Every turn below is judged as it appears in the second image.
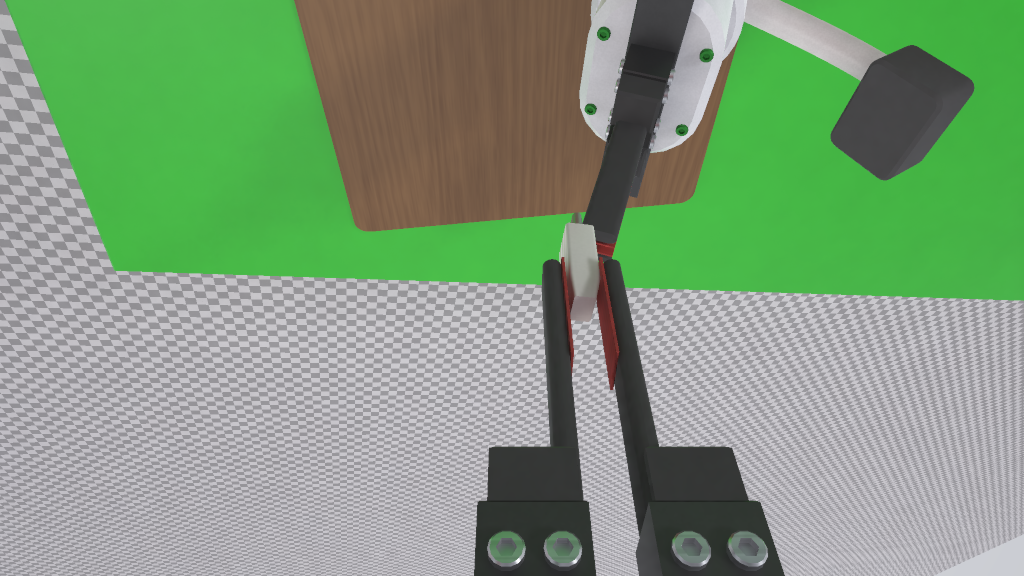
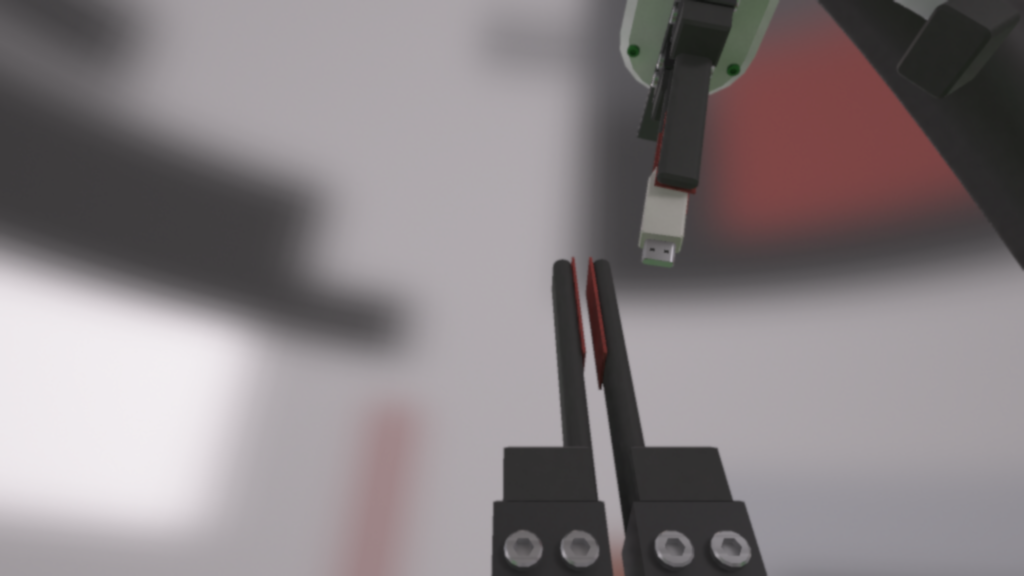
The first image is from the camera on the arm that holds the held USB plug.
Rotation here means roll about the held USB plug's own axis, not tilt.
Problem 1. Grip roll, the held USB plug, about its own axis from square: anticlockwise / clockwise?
Anticlockwise
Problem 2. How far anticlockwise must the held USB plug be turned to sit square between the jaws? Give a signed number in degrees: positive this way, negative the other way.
-7
